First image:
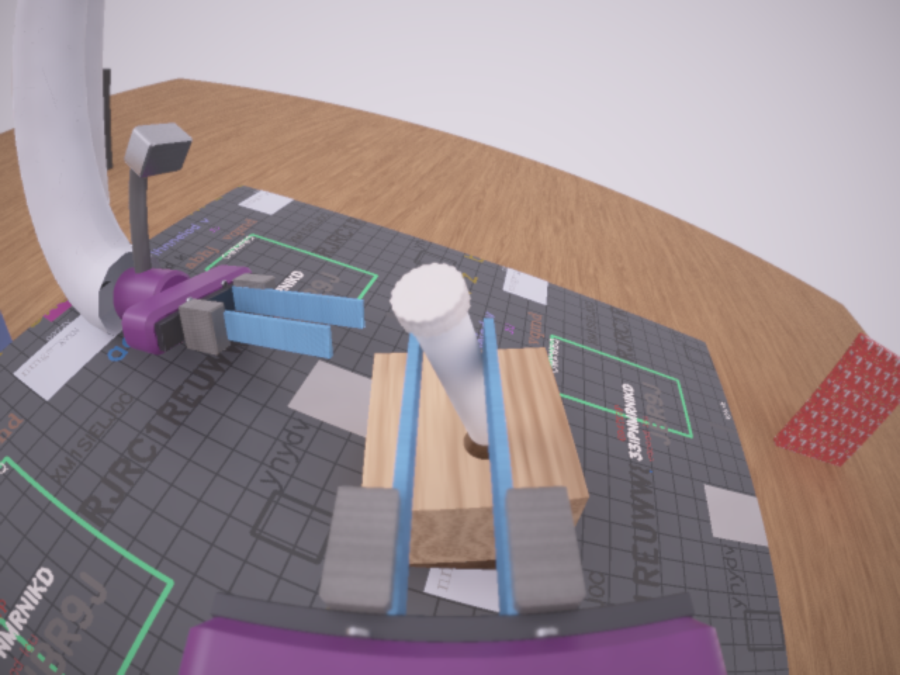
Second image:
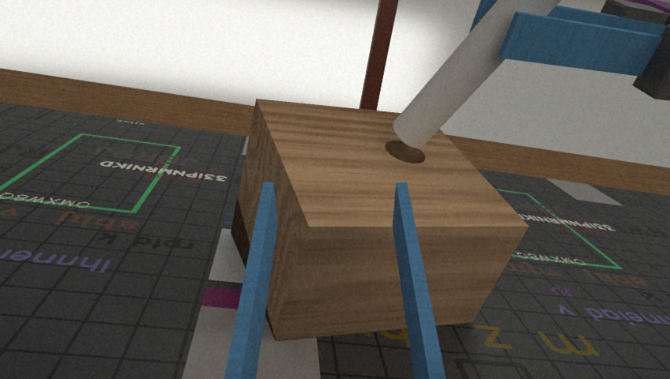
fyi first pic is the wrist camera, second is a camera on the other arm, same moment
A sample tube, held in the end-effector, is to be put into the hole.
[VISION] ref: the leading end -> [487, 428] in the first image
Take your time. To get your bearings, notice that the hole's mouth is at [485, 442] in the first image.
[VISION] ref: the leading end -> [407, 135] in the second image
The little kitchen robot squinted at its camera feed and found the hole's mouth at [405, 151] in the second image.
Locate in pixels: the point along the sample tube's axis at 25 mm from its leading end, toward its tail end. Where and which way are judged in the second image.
[441, 97]
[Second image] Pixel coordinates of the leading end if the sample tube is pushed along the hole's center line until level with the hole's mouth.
[401, 150]
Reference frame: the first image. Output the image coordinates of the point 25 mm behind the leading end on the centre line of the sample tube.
[476, 402]
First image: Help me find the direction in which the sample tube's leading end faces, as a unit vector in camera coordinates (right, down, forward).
[0.25, 0.60, 0.76]
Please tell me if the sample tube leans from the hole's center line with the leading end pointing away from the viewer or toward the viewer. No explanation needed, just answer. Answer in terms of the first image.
Away
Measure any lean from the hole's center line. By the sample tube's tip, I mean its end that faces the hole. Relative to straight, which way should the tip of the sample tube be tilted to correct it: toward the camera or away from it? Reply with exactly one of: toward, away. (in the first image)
toward
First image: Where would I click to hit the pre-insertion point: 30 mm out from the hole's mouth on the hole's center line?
[488, 398]
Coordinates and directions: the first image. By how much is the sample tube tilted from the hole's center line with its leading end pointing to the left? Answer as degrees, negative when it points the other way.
-13
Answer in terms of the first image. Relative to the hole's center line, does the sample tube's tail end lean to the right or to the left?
Left
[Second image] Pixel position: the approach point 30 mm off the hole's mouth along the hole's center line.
[427, 94]
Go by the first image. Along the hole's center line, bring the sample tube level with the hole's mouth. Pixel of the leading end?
[486, 439]
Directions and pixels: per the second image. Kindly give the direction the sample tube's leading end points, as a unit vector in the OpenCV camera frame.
[-0.51, 0.60, 0.61]
